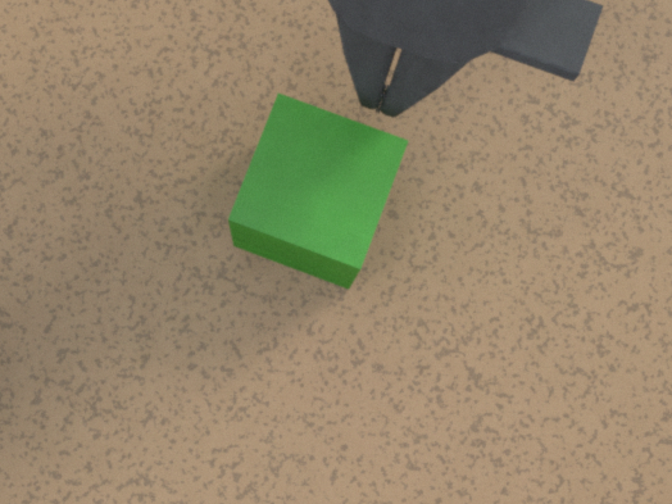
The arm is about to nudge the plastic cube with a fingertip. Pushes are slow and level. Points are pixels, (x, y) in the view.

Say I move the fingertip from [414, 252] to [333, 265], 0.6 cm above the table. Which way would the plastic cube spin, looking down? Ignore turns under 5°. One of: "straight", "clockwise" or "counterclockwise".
clockwise

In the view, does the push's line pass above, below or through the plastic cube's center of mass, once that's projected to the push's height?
Below it

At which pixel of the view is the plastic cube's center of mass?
[315, 196]

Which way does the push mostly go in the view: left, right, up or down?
left
